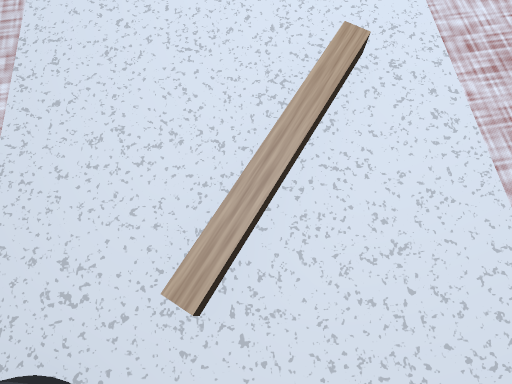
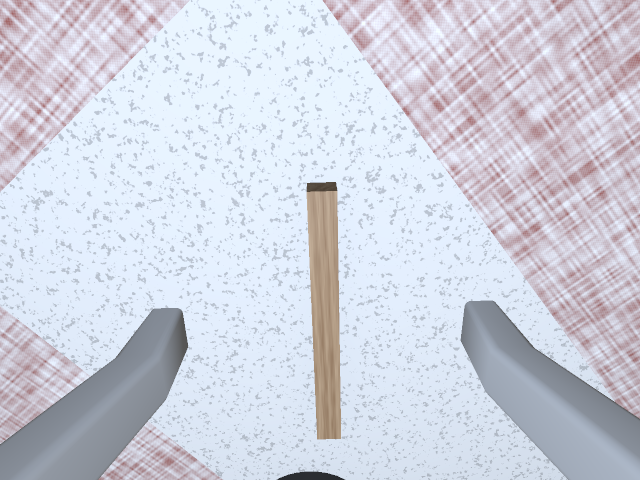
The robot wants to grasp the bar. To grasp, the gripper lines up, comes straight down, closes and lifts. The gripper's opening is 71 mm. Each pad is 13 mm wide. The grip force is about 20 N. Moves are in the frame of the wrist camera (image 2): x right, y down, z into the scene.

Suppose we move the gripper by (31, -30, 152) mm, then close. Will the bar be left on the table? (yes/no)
yes

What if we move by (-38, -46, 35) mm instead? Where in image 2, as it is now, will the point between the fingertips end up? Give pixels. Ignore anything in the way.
(207, 169)
